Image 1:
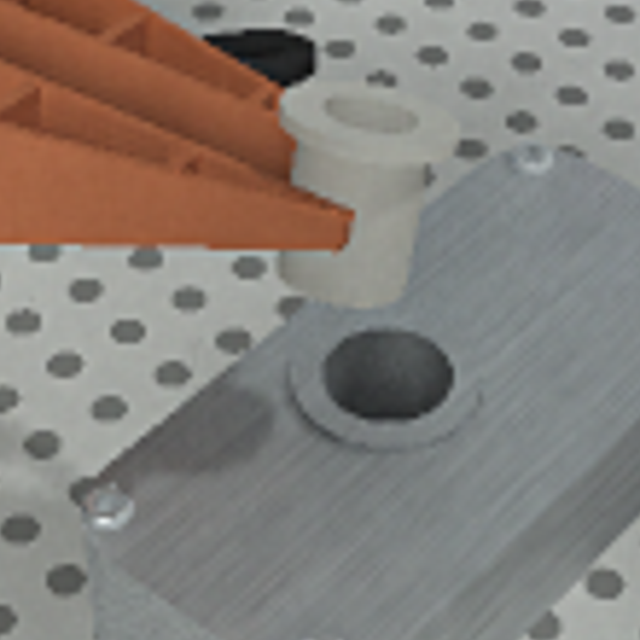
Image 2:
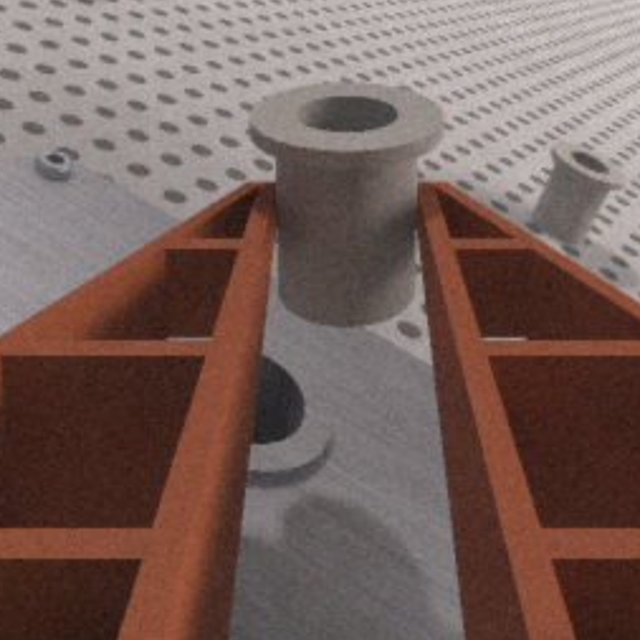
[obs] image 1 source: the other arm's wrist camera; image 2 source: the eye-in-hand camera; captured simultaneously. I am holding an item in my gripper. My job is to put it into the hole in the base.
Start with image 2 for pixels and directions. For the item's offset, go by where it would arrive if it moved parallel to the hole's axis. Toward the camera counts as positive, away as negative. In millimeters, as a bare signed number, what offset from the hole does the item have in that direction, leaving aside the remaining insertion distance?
3.4

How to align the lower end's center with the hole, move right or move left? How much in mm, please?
left, 6.9 mm

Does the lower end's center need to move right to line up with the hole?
no

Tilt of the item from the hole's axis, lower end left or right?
right

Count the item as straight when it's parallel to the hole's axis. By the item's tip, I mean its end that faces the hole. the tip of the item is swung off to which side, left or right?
right
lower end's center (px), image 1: (340, 277)
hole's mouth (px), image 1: (387, 374)
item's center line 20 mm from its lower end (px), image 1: (368, 126)
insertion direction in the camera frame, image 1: [0.03, 0.74, 0.68]
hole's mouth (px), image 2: (241, 390)
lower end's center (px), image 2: (346, 288)
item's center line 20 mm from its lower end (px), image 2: (346, 126)
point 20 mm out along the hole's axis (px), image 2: (296, 259)
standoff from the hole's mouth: 21.3 mm
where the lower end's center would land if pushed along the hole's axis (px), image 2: (284, 431)
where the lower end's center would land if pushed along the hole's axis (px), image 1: (338, 397)

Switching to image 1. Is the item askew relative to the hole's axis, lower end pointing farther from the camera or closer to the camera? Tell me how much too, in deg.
closer, 19°

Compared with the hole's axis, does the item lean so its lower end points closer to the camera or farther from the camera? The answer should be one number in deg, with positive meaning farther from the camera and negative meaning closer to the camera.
-19
